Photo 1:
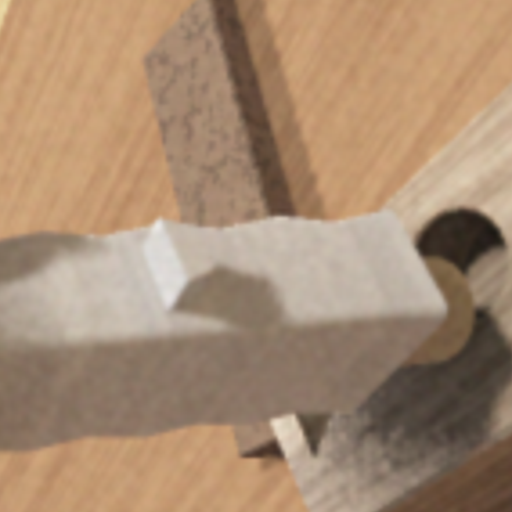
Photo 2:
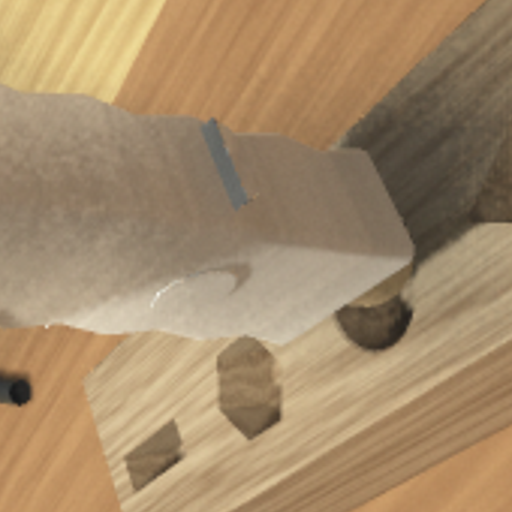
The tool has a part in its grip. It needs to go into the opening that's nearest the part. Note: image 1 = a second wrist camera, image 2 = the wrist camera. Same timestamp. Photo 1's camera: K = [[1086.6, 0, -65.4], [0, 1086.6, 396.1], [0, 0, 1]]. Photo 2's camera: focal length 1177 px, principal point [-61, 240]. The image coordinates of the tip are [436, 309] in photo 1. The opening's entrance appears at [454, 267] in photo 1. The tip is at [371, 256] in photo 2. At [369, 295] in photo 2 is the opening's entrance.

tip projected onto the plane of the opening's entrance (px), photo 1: [443, 310]
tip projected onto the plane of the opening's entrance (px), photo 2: [378, 256]
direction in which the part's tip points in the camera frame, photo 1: [0.95, -0.10, 0.28]
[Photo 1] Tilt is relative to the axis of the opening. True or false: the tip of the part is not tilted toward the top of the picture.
False
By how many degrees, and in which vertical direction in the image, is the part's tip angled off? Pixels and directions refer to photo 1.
6° up
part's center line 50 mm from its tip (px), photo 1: [78, 342]
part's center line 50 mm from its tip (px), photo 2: [81, 219]
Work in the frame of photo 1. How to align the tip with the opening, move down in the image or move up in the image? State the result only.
up
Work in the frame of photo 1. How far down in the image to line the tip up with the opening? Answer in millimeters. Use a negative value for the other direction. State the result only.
-5.5
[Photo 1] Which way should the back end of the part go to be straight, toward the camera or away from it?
Toward the camera, by 8°.
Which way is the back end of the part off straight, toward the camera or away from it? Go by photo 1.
Away from the camera, by 8°.
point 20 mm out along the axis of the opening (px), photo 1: [336, 259]
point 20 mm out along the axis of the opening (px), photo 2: [250, 299]
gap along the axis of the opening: 1.3 mm
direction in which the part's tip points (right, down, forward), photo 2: [0.83, 0.09, 0.55]
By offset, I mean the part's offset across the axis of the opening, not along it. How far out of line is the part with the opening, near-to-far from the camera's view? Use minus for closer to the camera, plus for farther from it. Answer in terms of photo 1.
+1.0 mm
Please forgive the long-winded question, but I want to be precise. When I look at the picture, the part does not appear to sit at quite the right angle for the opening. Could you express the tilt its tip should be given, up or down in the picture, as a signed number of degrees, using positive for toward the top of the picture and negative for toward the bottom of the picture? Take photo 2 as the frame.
+5°
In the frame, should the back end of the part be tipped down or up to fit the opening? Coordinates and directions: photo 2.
down
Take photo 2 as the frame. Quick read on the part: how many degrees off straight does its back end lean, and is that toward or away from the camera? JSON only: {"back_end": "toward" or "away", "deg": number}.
{"back_end": "toward", "deg": 9}
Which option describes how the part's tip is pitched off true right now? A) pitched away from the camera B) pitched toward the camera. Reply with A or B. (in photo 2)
A
